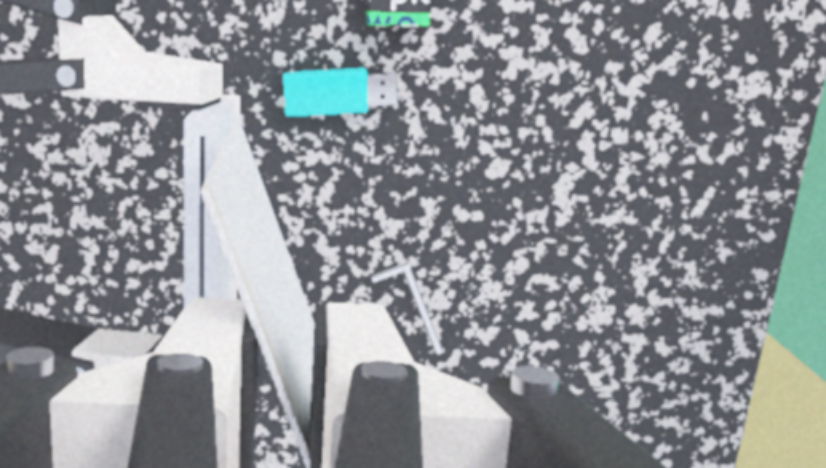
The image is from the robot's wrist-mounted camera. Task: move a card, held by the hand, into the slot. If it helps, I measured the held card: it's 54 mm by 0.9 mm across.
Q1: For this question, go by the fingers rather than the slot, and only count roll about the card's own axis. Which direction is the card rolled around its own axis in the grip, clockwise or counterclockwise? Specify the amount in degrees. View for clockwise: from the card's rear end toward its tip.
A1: counterclockwise, 22 degrees
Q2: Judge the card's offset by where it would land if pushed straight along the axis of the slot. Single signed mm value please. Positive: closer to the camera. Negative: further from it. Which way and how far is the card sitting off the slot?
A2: 10.7
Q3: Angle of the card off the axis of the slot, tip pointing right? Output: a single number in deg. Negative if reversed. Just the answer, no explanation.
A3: -1
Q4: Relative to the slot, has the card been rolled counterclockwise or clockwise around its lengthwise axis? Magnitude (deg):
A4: counterclockwise, 21 degrees
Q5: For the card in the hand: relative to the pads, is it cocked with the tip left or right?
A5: left
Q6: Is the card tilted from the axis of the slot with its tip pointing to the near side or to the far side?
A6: far side
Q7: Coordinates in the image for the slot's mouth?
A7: (201, 259)
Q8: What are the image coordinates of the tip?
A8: (280, 237)
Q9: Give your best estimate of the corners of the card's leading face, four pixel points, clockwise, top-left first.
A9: (235, 123), (240, 122), (321, 344), (317, 345)
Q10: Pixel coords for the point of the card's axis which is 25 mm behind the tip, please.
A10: (280, 268)
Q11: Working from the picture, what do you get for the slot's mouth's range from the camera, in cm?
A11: 20.4 cm
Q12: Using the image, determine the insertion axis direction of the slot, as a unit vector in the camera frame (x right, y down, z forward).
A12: [0.02, -0.30, 0.95]
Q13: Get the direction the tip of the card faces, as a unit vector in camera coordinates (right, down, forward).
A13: [-0.01, -0.28, 0.96]
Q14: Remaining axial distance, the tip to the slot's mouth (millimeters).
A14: 5.5 mm
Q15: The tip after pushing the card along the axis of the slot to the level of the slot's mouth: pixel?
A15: (280, 231)
